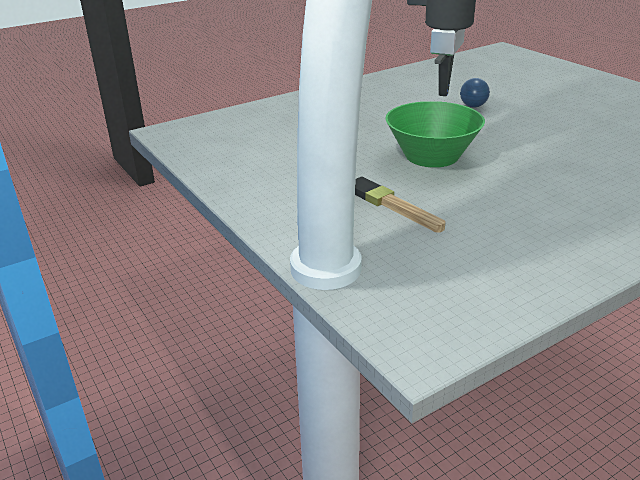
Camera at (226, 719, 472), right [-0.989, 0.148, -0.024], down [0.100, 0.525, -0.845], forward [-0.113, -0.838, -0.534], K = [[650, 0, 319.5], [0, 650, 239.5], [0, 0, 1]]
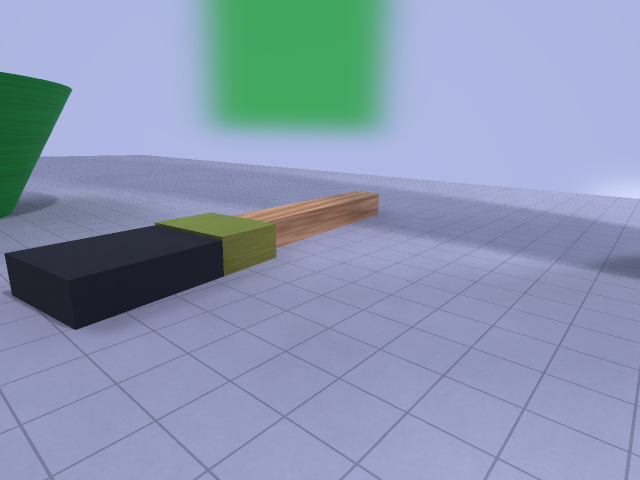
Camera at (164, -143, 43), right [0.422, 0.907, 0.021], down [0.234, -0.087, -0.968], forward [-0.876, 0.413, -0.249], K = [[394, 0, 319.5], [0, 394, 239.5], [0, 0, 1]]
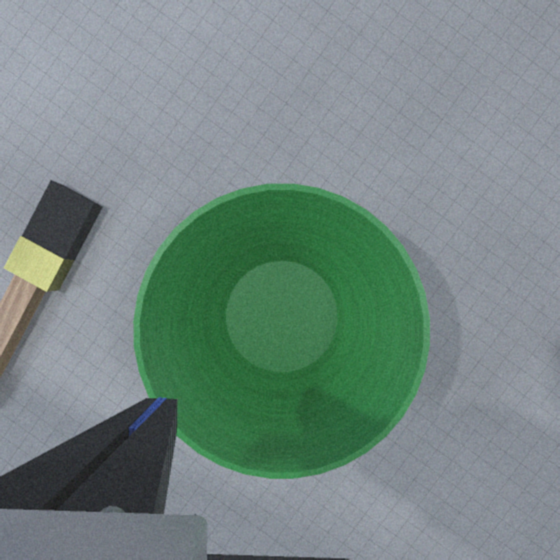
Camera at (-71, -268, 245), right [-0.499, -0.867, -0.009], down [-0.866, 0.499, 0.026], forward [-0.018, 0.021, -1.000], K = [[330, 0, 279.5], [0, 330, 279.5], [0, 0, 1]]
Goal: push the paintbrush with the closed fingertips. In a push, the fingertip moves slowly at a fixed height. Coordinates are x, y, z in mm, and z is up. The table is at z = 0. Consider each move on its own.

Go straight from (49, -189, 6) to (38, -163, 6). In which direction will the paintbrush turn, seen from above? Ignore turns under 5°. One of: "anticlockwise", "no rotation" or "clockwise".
no rotation

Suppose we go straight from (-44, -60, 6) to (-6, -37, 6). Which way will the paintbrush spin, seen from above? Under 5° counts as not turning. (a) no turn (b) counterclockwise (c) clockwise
c

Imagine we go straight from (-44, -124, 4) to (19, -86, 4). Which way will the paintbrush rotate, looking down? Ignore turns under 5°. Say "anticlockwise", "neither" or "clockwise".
clockwise

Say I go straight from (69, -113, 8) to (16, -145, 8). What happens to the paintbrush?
It slides, and turns clockwise by about 25° (seen from above).
